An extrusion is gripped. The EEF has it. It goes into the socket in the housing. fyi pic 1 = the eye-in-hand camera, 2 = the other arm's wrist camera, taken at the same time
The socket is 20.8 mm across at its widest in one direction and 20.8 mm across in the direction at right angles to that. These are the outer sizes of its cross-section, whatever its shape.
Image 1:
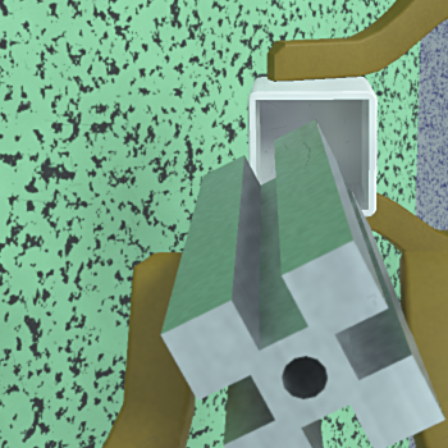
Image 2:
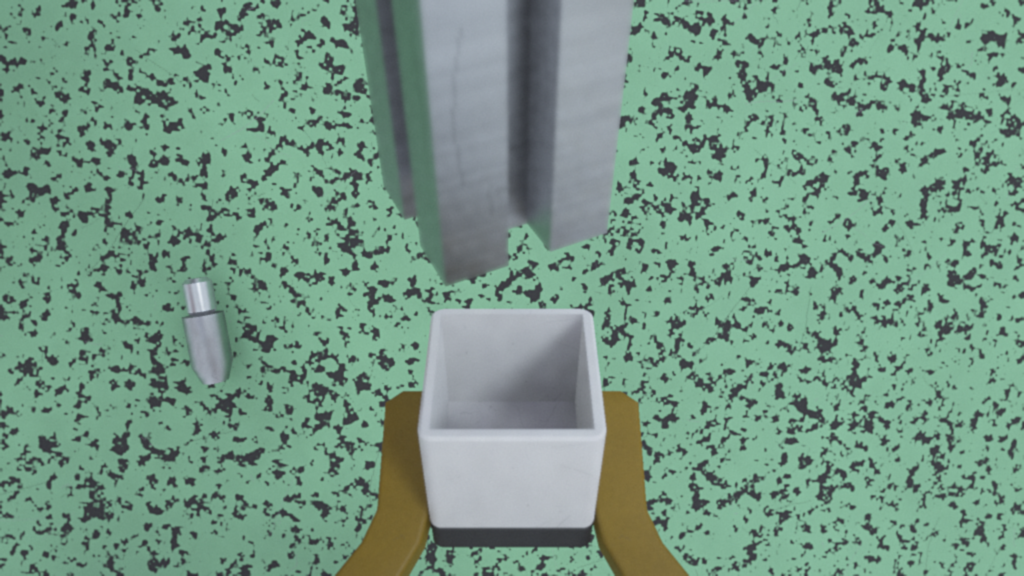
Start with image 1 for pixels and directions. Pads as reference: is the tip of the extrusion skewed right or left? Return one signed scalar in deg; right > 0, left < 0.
-2.1

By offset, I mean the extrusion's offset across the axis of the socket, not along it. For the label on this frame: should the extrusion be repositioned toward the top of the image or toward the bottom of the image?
Top

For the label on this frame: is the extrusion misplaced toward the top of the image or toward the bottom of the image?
Bottom

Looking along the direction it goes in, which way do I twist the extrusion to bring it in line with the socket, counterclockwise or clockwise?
Twist it 26.3° clockwise.

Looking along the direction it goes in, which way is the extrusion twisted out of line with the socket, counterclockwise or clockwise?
It's twisted 26.3° counterclockwise out of line.

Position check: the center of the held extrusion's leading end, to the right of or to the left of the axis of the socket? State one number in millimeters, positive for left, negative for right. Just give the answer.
4.4

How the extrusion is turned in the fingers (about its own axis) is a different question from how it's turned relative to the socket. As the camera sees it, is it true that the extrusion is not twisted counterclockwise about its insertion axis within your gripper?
No

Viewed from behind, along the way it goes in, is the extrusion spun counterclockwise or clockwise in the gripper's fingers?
counterclockwise
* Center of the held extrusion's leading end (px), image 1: (287, 201)
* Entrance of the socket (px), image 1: (312, 155)
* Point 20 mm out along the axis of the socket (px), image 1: (314, 181)
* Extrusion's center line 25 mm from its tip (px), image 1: (292, 250)
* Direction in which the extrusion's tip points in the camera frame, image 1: [-0.02, -0.18, 0.98]
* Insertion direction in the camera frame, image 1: [0.01, -0.18, 0.98]
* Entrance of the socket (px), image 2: (512, 367)
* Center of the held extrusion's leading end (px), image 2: (491, 208)
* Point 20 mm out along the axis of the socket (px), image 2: (512, 253)
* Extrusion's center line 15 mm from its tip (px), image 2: (488, 95)
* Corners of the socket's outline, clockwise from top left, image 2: (441, 314), (582, 314), (594, 429), (429, 429)
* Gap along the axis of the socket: 23.4 mm
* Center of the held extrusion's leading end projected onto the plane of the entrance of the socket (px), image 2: (494, 344)
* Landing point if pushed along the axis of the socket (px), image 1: (288, 168)
